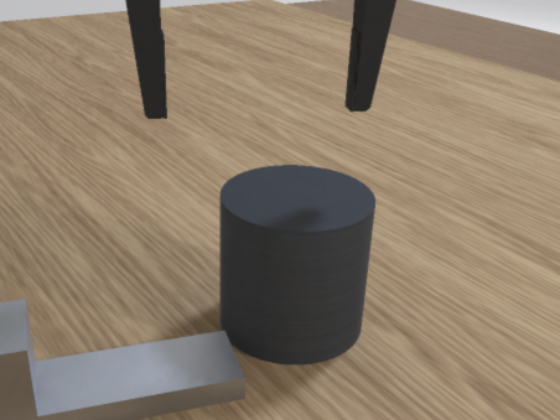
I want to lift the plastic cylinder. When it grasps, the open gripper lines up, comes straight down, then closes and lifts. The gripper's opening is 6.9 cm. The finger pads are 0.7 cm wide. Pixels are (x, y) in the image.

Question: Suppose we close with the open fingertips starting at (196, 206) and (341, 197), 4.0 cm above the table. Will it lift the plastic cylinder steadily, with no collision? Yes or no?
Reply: No
